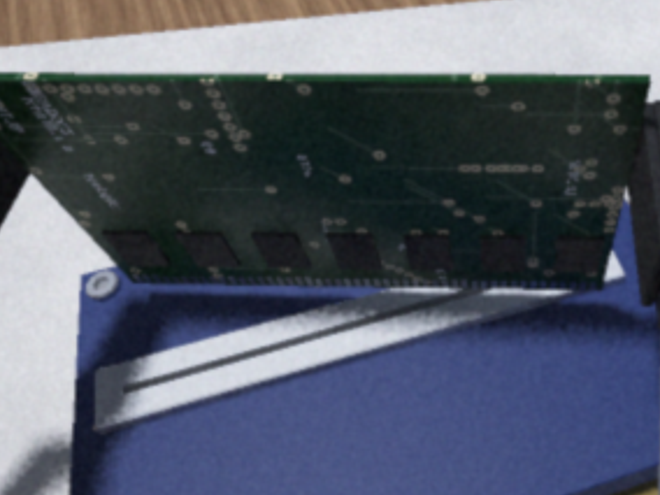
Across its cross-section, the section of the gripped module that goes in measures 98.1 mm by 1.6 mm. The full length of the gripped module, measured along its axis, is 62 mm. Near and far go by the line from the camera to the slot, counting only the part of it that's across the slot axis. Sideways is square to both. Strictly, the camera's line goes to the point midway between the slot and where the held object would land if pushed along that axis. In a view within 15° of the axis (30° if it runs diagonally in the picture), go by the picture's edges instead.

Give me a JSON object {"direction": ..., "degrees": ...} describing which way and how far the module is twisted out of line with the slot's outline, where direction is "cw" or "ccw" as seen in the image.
{"direction": "cw", "degrees": 19}
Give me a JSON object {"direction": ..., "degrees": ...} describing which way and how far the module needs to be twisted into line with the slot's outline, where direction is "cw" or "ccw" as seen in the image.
{"direction": "ccw", "degrees": 19}
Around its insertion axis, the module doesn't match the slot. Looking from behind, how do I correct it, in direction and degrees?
Counter-clockwise by 19°
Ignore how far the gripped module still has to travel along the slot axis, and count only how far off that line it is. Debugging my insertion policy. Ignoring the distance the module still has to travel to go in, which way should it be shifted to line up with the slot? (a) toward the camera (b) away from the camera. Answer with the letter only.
a
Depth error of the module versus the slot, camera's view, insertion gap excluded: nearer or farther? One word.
farther
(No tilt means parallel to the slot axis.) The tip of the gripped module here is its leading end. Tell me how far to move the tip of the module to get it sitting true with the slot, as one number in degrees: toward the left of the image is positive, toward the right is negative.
2°
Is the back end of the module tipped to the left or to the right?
left
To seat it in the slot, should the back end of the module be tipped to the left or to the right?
right
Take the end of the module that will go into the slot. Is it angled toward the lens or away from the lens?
Away from the lens
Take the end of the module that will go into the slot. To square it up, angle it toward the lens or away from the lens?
Toward the lens
